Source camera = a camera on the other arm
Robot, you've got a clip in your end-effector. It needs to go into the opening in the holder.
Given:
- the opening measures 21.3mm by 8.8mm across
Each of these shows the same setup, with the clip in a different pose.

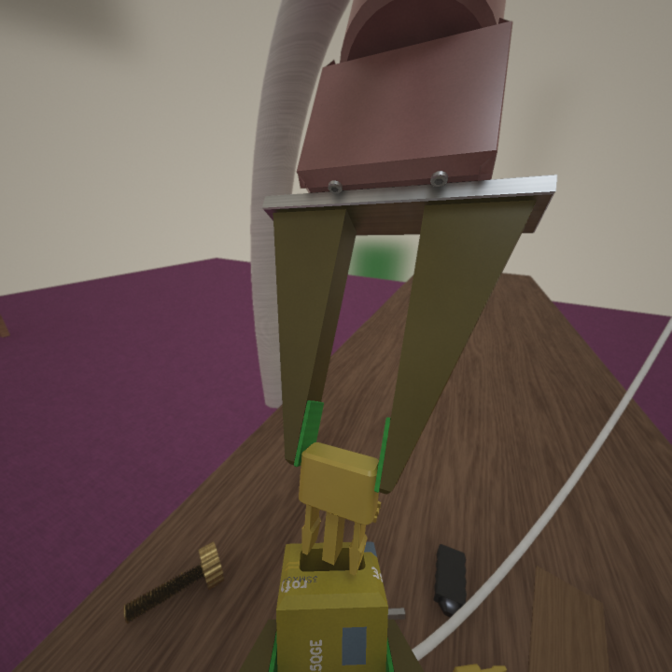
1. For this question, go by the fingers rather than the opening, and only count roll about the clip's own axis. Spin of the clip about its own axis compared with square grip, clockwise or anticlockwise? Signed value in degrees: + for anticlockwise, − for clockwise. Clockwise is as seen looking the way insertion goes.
0

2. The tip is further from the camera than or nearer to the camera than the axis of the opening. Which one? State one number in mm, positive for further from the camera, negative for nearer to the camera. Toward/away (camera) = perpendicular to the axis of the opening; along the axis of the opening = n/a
-3

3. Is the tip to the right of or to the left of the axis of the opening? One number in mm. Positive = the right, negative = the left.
0

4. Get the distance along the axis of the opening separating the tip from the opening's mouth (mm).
5

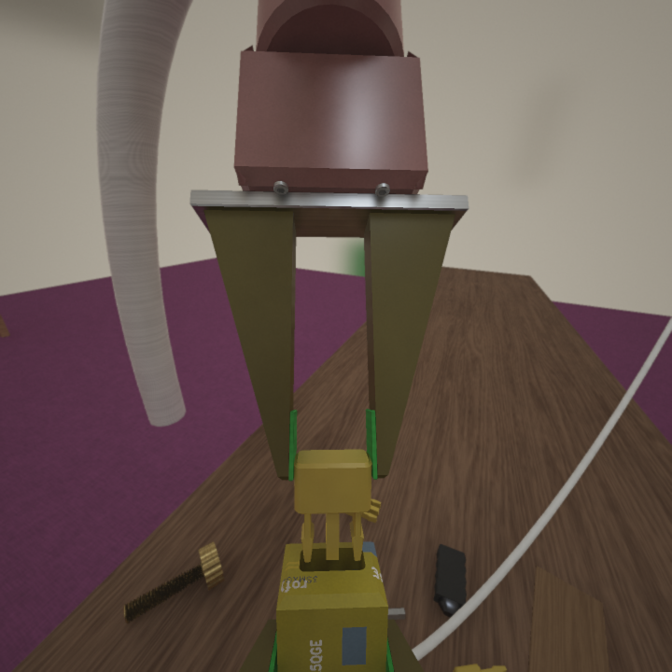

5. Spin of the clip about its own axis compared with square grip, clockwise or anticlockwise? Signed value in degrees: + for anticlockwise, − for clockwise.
0

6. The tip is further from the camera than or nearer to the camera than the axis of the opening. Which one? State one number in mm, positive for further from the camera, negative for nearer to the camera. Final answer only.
0

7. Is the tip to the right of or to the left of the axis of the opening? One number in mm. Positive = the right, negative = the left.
0

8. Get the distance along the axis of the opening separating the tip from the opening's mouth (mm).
3

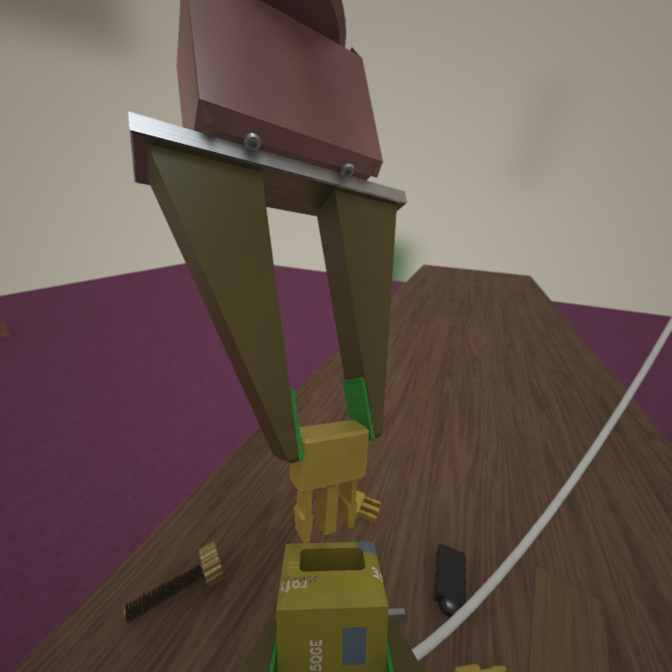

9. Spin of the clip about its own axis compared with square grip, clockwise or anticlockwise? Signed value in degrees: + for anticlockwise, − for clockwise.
-4

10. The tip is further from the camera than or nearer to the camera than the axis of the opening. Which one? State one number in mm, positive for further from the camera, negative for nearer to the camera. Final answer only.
0

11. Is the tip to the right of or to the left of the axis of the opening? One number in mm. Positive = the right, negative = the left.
-2

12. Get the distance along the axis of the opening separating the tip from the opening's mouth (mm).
12

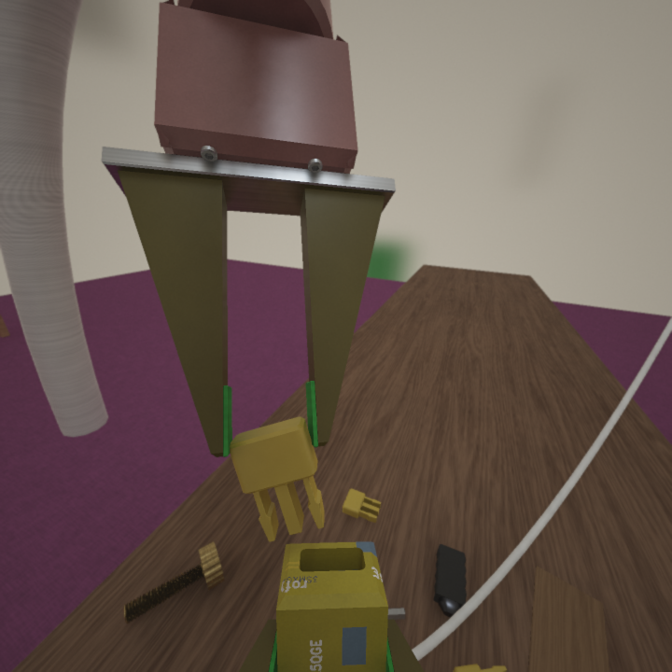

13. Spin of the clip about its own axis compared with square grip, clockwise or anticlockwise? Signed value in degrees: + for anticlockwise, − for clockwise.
-14

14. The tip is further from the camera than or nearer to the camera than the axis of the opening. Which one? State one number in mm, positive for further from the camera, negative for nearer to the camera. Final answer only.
0

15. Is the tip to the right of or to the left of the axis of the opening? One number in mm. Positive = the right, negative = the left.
-11

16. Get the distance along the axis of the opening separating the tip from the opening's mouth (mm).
13

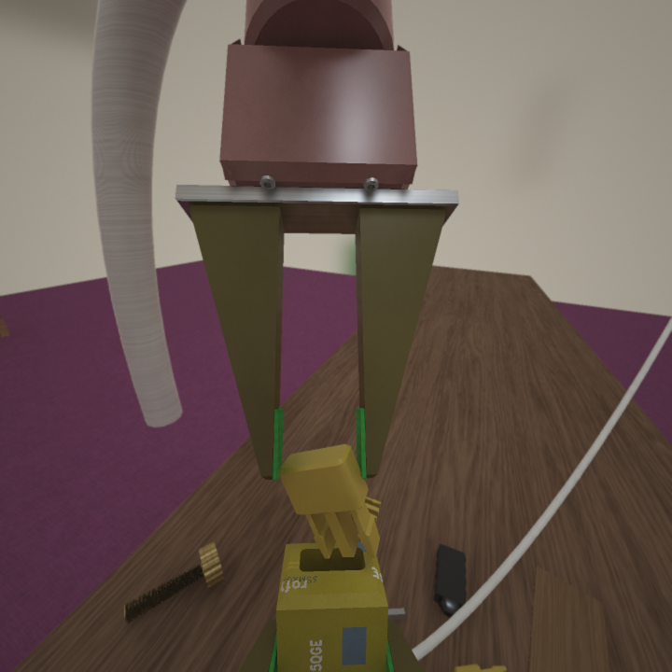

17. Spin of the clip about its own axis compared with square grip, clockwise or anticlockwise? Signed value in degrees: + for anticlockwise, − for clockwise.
-24

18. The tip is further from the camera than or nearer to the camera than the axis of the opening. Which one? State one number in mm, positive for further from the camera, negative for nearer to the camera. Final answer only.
-2

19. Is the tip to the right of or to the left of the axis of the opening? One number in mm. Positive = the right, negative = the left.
6

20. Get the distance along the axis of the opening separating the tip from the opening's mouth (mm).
6
